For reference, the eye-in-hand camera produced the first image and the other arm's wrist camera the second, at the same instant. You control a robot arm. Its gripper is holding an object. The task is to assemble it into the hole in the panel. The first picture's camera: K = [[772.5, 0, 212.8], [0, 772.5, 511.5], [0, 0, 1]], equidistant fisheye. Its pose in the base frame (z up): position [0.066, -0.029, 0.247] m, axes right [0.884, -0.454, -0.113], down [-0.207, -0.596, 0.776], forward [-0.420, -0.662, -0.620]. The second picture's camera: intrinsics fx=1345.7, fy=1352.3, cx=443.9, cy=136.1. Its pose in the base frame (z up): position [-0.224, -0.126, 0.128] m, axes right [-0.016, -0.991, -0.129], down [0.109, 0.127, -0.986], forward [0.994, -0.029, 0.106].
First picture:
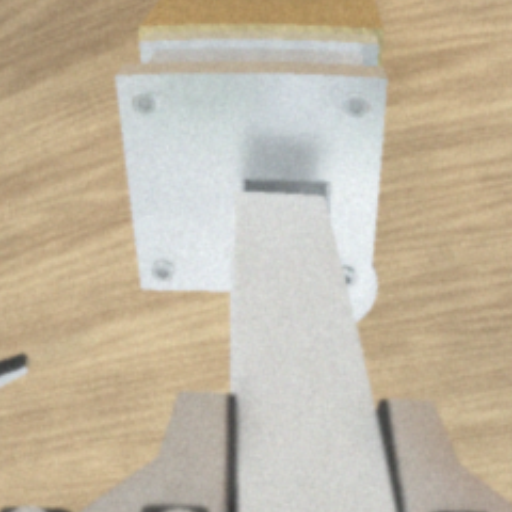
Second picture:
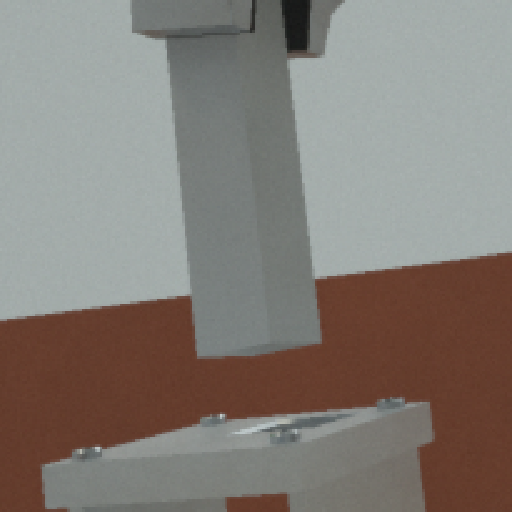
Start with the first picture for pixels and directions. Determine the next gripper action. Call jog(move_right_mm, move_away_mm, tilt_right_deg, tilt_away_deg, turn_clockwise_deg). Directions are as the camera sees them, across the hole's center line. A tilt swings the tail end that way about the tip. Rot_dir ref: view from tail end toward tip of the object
jog(1.4, 4.7, -6, 4, -4)

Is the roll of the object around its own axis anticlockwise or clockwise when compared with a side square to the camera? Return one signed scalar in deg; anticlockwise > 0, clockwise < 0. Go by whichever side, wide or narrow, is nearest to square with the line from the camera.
-10

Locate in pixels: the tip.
(276,232)

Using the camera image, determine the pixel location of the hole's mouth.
(284,218)

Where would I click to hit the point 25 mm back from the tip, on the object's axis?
(284,302)

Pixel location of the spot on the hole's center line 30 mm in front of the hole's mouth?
(277,302)

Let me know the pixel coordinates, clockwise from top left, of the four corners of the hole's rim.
(241,181), (327,184), (324,255), (243,252)

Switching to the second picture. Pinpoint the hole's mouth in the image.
(294,423)

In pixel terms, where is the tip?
(260,350)

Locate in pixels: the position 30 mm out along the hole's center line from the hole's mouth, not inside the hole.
(275,260)

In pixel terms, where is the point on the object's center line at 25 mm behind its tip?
(246,217)

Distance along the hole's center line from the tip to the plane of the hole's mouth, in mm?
14.1 mm

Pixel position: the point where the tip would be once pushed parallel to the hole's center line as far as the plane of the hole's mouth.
(269,426)

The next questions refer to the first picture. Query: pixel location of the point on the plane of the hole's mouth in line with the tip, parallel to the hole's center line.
(279,198)

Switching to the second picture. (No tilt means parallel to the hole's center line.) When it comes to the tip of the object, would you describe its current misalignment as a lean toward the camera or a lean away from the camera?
Toward

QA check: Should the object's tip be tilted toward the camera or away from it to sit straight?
The tip should be tilted 7° away from the camera.
